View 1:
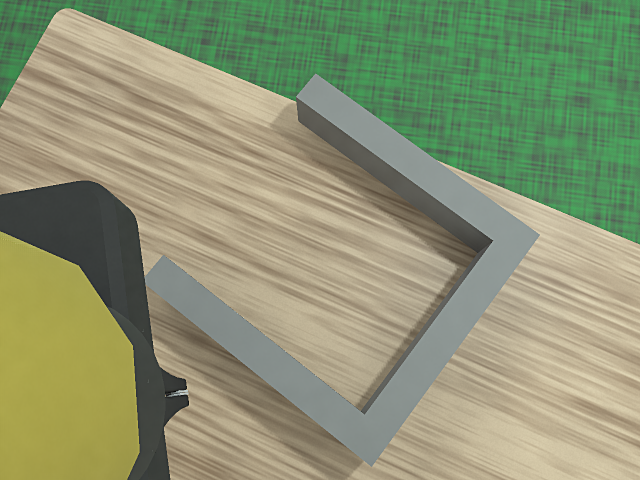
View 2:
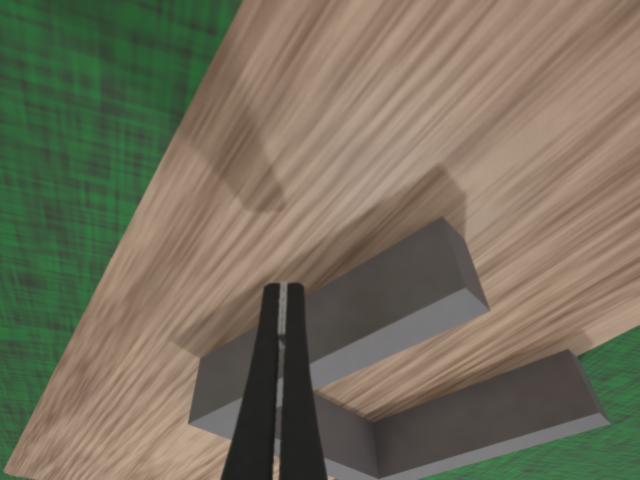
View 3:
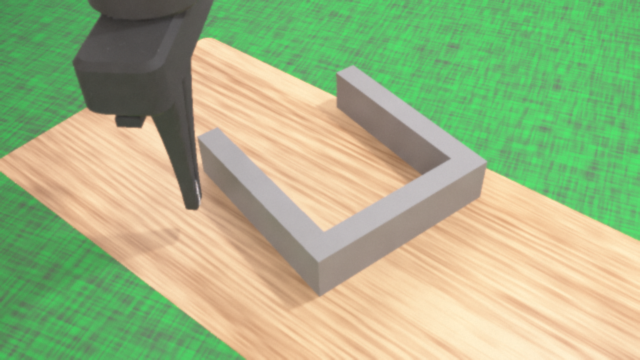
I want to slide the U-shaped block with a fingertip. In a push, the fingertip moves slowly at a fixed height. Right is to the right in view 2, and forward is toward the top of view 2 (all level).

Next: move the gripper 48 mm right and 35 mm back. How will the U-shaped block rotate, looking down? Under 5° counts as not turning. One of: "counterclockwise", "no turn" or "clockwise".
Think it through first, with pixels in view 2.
The push goes from (284, 289) to (416, 345).
In view 2, it goes mostly right.
The center of mass is at (371, 401). Projected to the push's height, it's at (372, 417).
The push's line passes above the center of mass.
Pushing right, above the center of mass, turns it clockwise.
Answer: clockwise

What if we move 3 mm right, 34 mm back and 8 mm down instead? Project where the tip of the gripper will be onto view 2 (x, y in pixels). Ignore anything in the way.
(299, 328)
